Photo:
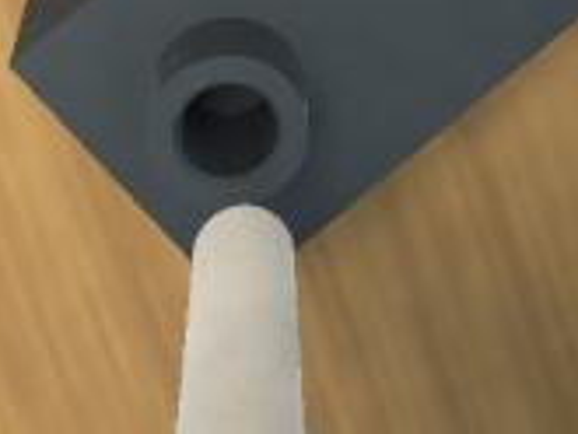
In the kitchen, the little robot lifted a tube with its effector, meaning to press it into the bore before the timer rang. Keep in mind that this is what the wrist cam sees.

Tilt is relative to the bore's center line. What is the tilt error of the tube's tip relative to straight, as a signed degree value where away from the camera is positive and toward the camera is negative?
+9°
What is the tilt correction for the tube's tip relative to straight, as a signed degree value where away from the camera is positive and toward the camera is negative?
-9°
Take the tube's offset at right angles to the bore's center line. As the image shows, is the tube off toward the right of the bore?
Yes
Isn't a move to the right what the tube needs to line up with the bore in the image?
No
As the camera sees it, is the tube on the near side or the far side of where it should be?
the far side
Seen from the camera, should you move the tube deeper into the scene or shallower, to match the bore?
Shallower
